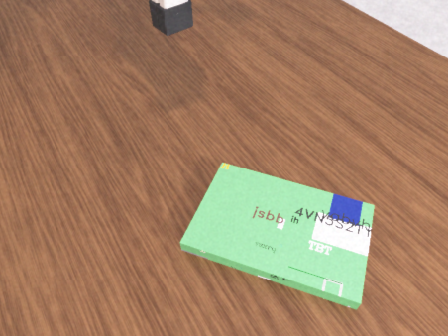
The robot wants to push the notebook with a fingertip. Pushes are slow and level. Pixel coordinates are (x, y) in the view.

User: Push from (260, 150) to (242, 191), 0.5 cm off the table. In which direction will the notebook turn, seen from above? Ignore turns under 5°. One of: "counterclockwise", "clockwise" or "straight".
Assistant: counterclockwise
